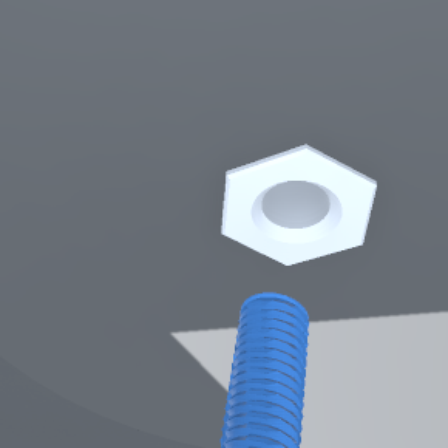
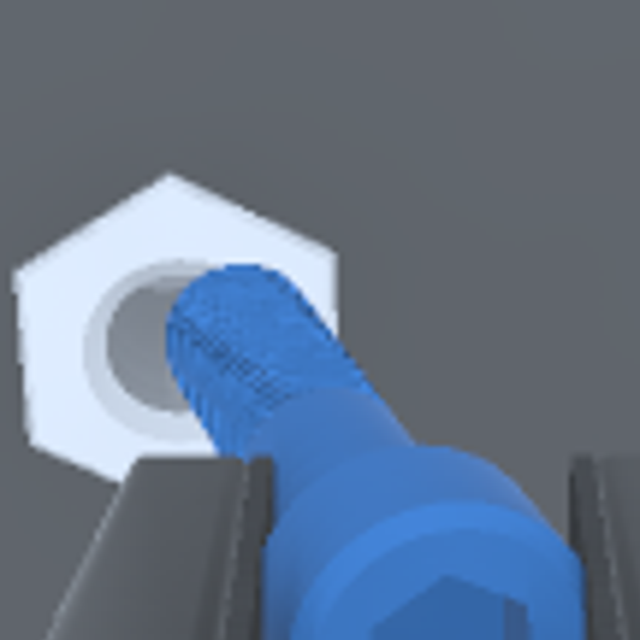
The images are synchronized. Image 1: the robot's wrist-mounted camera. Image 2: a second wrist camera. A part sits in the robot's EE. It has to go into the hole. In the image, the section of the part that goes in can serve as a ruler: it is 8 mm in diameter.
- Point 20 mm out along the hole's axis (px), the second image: [198, 485]
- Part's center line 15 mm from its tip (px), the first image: [261, 432]
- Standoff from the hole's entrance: 11.6 mm
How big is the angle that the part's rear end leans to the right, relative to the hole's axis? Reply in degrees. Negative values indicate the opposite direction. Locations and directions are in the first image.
-8
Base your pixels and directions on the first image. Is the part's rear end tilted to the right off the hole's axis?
No
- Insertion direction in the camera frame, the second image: [-0.13, -0.36, 0.92]
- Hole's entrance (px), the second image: [180, 352]
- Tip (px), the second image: [237, 333]
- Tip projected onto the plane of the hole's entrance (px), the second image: [224, 265]
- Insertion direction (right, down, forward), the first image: [0.13, -0.58, 0.80]
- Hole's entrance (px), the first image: [296, 212]
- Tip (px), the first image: [274, 313]
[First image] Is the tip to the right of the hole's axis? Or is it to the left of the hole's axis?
Left
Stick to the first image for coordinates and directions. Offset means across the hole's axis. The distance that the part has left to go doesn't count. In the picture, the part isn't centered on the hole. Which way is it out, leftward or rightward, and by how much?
Leftward, 3.4 mm
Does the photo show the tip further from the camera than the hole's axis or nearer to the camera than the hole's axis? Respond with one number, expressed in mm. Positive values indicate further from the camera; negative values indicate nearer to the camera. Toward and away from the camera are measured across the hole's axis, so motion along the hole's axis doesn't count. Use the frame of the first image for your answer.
4.5
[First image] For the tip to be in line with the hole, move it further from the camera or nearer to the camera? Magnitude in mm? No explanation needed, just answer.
Nearer, 4.5 mm
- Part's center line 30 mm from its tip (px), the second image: [378, 548]
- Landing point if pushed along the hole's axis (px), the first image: [270, 238]
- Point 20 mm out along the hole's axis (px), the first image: [309, 351]
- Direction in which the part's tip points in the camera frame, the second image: [-0.26, -0.34, 0.91]
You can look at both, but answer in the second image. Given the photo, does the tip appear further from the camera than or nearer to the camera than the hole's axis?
Nearer
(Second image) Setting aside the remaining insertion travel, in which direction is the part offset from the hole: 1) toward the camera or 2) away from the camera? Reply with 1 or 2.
1
